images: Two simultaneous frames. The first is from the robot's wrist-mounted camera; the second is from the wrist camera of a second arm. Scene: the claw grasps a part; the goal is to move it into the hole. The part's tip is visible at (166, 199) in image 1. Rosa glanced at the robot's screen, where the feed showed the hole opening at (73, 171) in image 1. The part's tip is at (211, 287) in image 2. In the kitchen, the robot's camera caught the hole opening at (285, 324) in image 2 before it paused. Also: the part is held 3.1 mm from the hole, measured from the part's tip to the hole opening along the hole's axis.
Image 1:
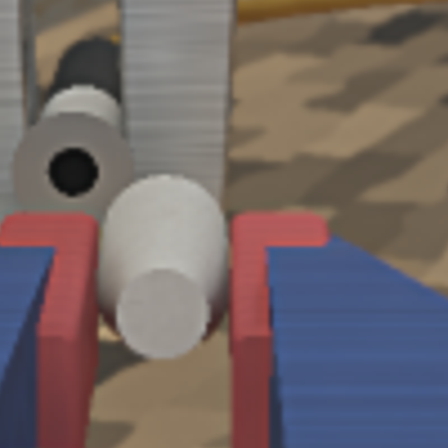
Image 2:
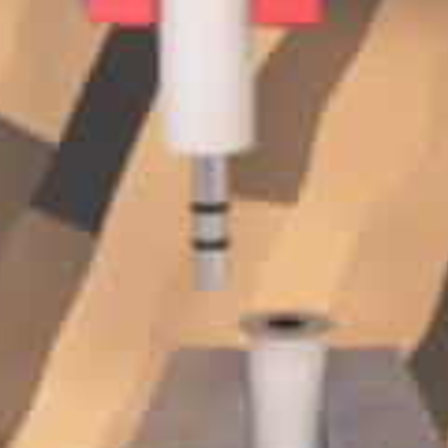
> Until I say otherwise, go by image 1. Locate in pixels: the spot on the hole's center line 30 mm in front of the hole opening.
(48, 273)

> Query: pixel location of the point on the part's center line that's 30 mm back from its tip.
(163, 286)

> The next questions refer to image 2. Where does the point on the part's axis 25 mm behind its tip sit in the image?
(206, 25)

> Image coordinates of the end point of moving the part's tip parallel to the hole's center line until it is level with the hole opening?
(211, 318)

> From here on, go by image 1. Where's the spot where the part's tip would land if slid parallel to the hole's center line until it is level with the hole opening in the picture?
(167, 190)

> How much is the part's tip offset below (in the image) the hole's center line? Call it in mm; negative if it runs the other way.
1

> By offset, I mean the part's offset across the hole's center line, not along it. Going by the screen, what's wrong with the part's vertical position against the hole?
It's low

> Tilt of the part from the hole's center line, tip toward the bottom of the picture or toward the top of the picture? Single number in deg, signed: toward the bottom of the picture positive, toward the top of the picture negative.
3

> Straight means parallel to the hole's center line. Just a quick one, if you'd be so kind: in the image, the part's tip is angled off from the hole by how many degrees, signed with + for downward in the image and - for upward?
+3°
